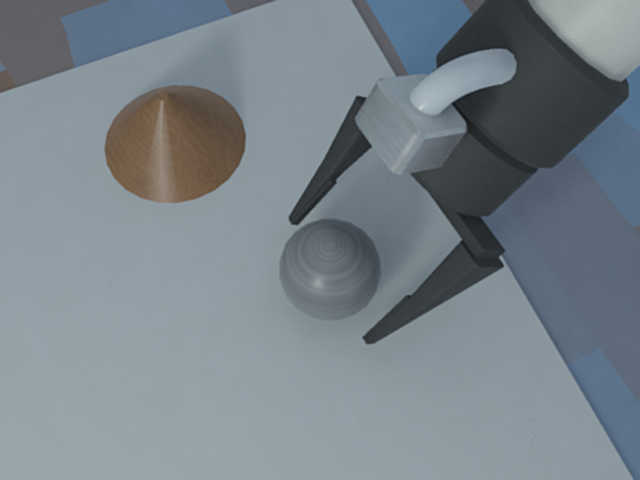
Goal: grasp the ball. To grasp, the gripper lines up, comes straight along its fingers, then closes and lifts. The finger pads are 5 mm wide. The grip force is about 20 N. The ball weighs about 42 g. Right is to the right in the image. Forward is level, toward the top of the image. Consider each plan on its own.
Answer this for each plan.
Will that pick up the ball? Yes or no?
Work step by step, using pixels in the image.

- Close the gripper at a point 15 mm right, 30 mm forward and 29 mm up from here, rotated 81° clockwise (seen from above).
Open fingertips: [300, 240] and [412, 161]
Their height above the table: 44 mm
Way in: a finger hits the ball at [310, 247].
Answer: No

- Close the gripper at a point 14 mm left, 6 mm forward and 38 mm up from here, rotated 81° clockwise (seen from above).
Open fingertips: [237, 275] and [357, 191]
Their height above the table: 54 mm
Way in: clear.
Between the pads: nothing. They close 4 mm to the side of it.
Answer: No

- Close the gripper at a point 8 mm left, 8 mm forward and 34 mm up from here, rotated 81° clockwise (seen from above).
Open fingertips: [251, 276] and [368, 193]
Their height above the table: 49 mm
Way in: clear.
The fingers overlap it by 4 mm from their tips.
They meet a corner or a slope.
That's too steep for friction to hold.
Answer: No
